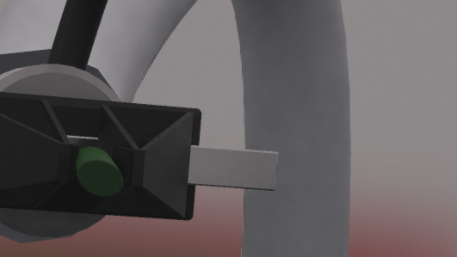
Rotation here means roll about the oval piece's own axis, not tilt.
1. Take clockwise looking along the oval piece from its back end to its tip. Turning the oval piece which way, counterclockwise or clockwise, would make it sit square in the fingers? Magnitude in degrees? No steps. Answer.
Clockwise, 17°
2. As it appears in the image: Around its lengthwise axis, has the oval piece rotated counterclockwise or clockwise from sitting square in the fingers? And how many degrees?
Clockwise, 17°
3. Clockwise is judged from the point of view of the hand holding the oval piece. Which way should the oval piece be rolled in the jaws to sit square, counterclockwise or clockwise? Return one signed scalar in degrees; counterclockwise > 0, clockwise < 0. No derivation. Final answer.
-17
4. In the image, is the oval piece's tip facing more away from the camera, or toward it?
Toward
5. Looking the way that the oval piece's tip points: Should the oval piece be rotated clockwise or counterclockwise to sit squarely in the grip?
Clockwise
